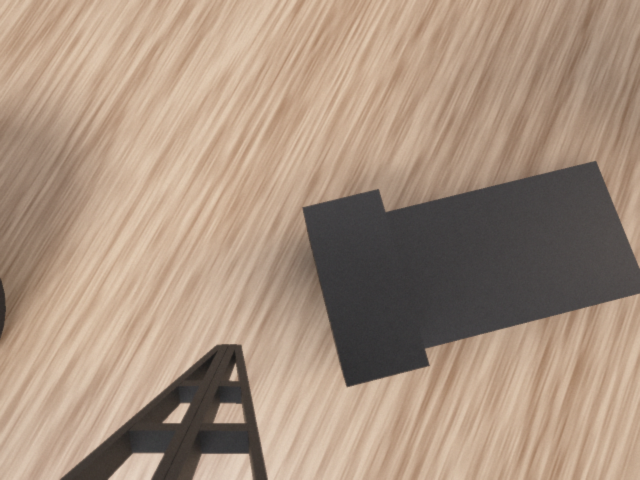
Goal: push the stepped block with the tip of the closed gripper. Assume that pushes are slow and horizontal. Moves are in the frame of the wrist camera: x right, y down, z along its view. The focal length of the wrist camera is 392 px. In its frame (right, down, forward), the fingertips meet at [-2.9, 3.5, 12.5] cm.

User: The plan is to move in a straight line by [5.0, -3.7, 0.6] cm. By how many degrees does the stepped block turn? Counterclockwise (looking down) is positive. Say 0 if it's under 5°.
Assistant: -11
